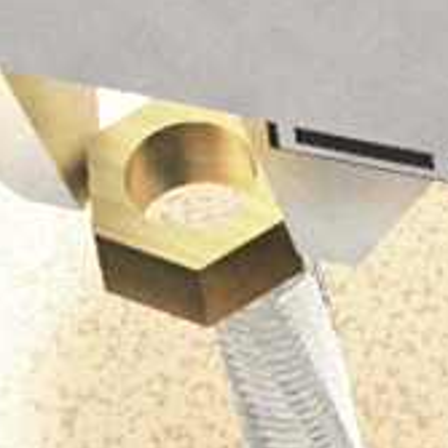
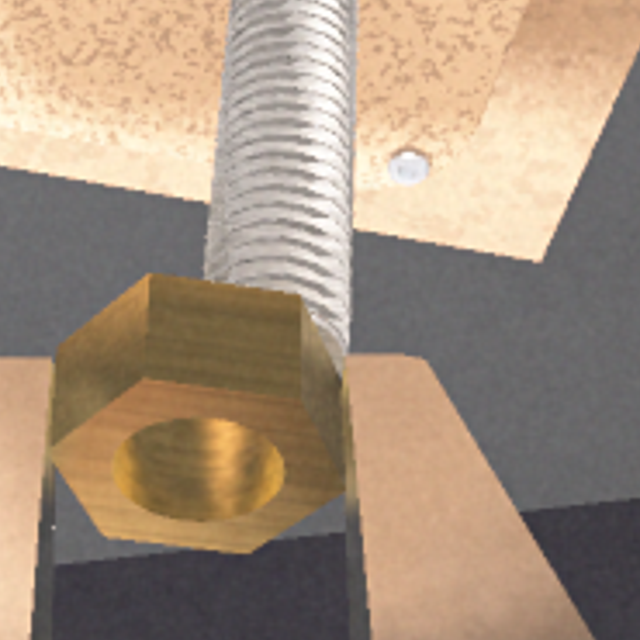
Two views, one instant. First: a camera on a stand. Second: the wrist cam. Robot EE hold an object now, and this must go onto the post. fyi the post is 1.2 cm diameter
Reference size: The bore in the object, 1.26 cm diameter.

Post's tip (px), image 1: (256, 246)
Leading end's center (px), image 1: (201, 235)
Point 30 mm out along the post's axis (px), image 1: (212, 56)
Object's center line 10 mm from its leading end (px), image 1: (190, 175)
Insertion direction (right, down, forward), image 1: [0.05, 0.53, 0.85]
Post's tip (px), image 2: (272, 359)
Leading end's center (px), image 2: (202, 363)
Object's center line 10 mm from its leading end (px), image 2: (198, 469)
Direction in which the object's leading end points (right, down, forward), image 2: [0.01, -0.73, 0.68]
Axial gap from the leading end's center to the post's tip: 0.6 mm
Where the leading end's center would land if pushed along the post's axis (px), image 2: (202, 357)
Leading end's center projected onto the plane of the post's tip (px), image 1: (202, 239)

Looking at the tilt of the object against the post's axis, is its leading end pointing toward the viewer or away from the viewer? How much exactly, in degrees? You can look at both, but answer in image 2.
0°

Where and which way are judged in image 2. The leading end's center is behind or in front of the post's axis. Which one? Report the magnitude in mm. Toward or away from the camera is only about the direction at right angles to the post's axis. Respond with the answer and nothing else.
0.4 mm behind
